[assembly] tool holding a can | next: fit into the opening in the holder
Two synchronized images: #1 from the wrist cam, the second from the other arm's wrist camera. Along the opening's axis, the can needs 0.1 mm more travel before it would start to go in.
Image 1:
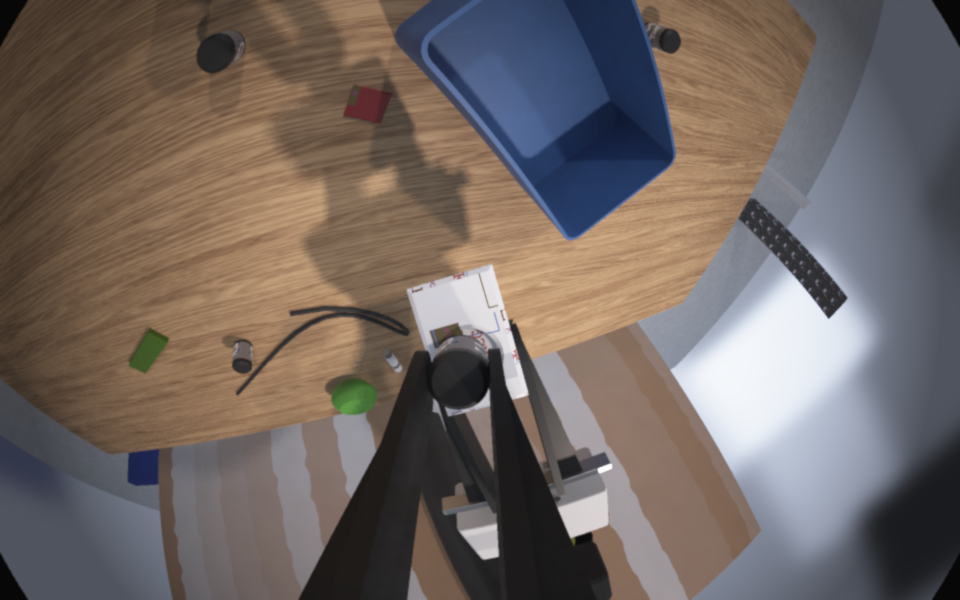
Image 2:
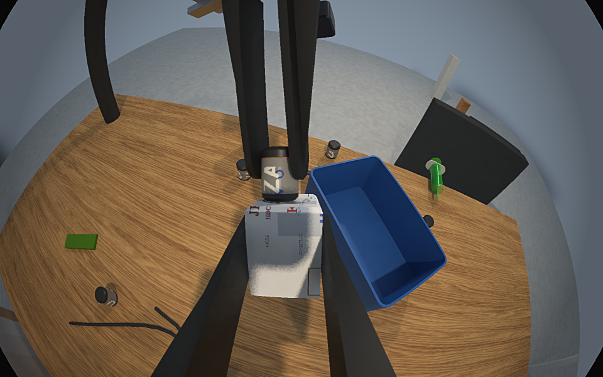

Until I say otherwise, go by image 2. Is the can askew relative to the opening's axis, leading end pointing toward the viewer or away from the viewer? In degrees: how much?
0 degrees
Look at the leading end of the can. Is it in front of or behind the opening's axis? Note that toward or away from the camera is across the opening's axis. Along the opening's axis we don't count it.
Behind
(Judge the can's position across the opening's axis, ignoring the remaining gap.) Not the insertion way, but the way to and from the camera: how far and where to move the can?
0.8 mm closer to the camera
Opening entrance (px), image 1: (470, 357)
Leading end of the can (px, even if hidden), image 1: (461, 358)
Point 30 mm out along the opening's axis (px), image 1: (468, 382)
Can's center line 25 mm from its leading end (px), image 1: (458, 379)
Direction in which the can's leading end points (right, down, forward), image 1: [0.00, -0.10, 0.99]
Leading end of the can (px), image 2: (280, 199)
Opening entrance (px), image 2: (286, 200)
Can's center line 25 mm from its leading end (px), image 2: (280, 154)
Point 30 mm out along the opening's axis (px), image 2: (286, 146)
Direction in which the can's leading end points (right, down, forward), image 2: [-0.01, 1.00, 0.08]
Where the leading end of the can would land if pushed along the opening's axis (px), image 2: (280, 200)
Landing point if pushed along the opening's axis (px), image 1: (461, 358)
